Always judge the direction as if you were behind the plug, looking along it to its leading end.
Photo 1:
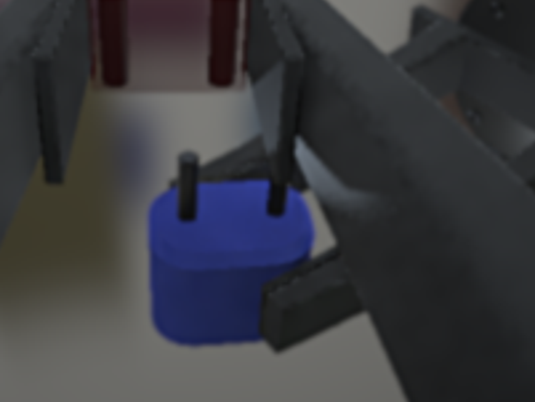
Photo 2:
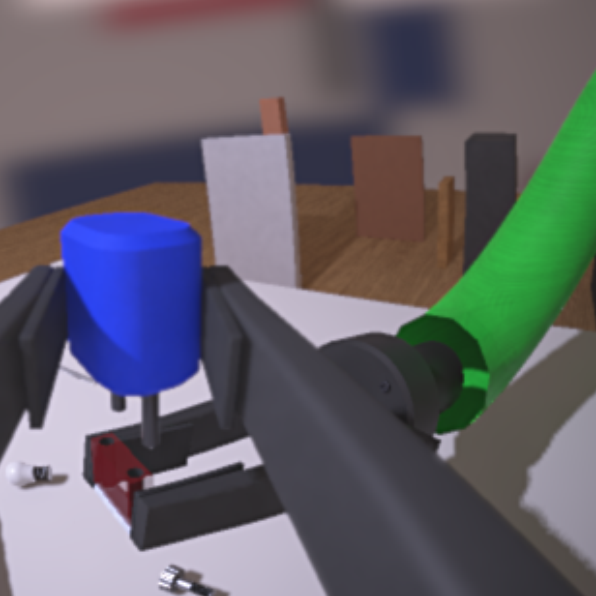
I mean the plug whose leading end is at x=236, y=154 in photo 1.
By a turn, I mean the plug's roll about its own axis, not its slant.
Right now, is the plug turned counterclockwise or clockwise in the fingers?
Counterclockwise
